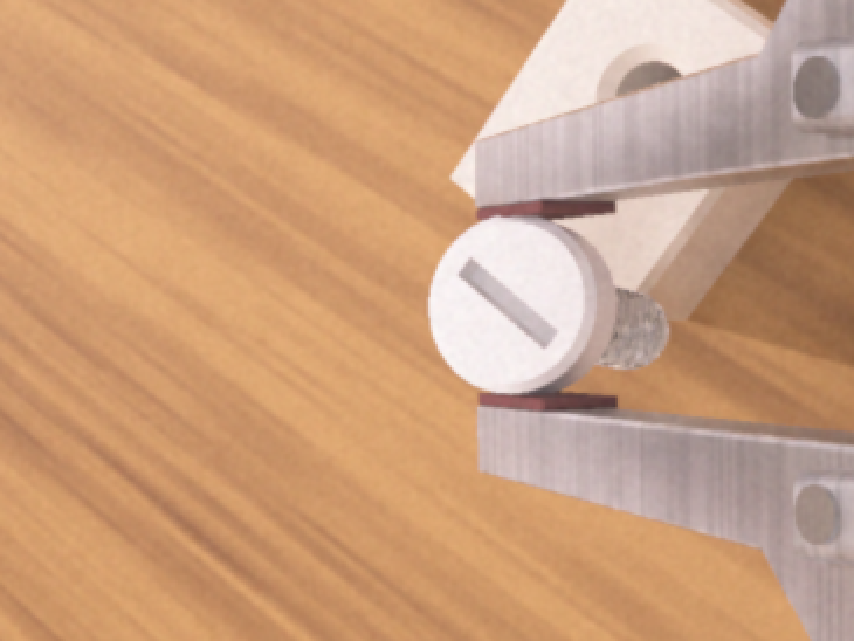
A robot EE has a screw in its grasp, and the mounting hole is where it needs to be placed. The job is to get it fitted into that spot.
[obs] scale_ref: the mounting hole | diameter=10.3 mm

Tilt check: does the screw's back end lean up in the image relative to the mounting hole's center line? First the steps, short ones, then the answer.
Tip at (632, 331)
30 mm back along its center line: (545, 311)
If it were straight, that would be at (535, 336)
The difference has a component of 26.2 px up in the image
At about 8.99 px/mm, that's 26.2 / 8.99 = 2.9 mm
Its back end leans asin(2.9 / 30) = 6° that way, so its tip points down in the image
Answer: yes
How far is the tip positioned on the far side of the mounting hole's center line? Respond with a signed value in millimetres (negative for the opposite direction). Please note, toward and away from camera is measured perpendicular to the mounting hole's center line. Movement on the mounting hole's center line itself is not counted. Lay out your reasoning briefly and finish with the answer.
Tip at (632, 331), mounting hole at (646, 98)
Gap along the axis ≈ 7.0 mm
Pushed straight in, it lands at (651, 330)
Its miss has a component of 38.7 px toward the camera
Scale that way ≈ 7.31 px/mm
Offset = 38.7 / 7.31 = 5.3 mm
Answer: -5.3
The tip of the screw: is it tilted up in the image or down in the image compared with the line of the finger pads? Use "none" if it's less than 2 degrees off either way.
down
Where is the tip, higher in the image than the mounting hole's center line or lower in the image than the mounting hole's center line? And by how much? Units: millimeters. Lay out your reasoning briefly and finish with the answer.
Tip at (632, 331), mounting hole at (646, 98)
Gap along the axis ≈ 7.0 mm
Pushed straight in, it lands at (651, 330)
Its miss has a component of 229.4 px down in the image
Scale that way ≈ 7.7 px/mm
Offset = 229.4 / 7.7 = 29.8 mm
Answer: lower, 29.8 mm
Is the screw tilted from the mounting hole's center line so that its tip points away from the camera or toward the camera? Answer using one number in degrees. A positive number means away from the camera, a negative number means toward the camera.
1
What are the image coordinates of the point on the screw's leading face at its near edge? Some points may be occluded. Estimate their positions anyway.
(668, 337)
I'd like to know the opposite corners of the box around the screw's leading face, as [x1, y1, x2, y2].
[596, 293, 669, 368]
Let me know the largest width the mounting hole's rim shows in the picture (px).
81 px
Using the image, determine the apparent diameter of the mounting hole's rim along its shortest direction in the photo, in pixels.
73 px
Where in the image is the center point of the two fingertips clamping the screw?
(513, 306)
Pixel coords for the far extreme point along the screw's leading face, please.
(597, 325)
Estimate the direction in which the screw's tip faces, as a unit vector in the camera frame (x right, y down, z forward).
[0.49, 0.06, 0.87]
